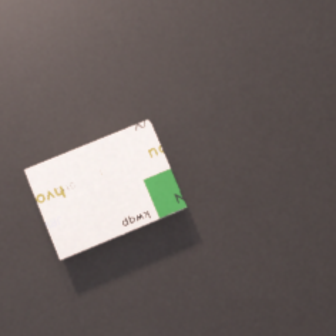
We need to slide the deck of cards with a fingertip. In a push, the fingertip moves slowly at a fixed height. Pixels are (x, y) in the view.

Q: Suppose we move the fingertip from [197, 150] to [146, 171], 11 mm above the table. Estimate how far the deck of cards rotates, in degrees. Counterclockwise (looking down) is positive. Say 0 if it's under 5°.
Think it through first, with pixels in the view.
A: In the view, it goes mostly left.
The center of mass is at [105, 189].
The push's line passes through the center of mass.
Pushing left, through the center of mass, slides it with almost no turn.
Answer: 0
